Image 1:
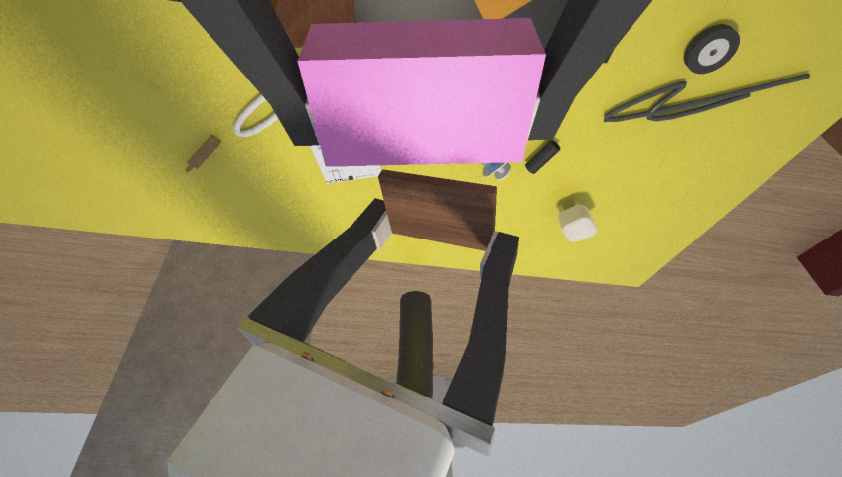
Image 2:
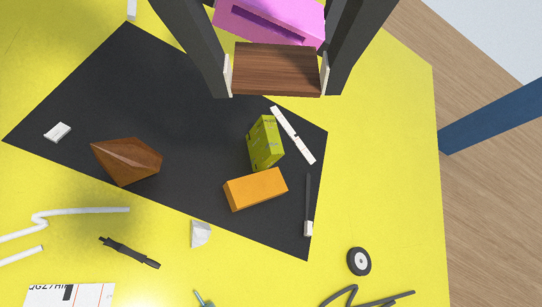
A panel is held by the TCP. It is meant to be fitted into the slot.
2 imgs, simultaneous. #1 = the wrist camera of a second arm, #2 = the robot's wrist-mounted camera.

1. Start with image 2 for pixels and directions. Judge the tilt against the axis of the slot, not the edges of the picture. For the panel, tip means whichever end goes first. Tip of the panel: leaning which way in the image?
Left
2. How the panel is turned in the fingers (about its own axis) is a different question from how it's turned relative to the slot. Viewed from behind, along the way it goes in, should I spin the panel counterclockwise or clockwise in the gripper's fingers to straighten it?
counterclockwise
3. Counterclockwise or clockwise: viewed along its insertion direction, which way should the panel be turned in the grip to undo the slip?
It should be turned counterclockwise in the grip.
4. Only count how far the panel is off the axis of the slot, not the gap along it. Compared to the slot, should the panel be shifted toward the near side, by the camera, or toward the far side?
Toward the near side, 3.4 mm.
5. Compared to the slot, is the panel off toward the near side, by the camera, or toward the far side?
Toward the far side, 3.4 mm.
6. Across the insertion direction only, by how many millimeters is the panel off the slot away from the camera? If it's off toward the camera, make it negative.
+3.4 mm
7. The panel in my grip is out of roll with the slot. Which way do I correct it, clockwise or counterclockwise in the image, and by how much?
Clockwise, by 20°.
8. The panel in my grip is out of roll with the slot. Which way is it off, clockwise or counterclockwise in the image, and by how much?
Counterclockwise, by 20°.
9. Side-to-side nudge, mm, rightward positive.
-5.6 mm
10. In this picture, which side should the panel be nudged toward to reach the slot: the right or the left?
It should be nudged toward the left.
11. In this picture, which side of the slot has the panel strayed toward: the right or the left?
It has strayed toward the right.
